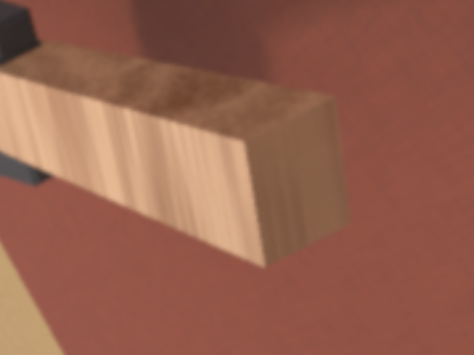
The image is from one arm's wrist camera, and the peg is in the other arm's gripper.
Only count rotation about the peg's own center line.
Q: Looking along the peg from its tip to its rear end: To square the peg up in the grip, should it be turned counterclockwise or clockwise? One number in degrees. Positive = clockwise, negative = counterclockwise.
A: -2
